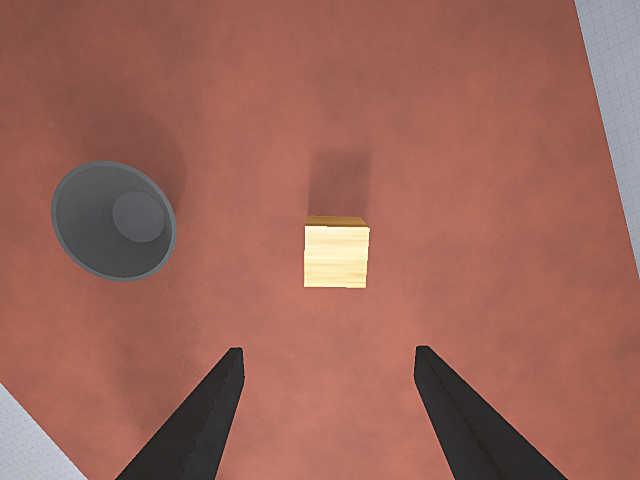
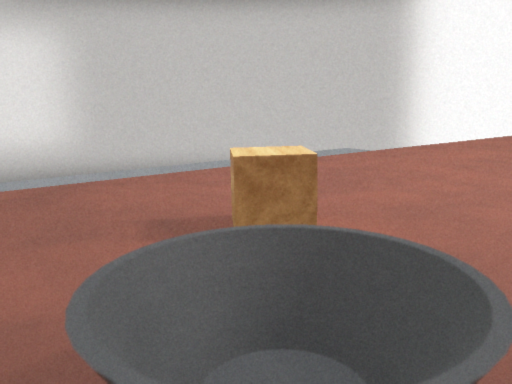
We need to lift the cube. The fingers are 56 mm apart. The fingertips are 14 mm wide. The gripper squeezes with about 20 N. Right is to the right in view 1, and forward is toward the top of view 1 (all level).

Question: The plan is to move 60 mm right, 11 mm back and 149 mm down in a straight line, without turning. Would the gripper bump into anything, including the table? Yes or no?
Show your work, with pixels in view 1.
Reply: Path of the gripper's tip: (329, 362) to (394, 256)
Height above the table: 160 mm to 11 mm
After 125 mm, a finger hits the cube at (348, 260).
Answer: Yes
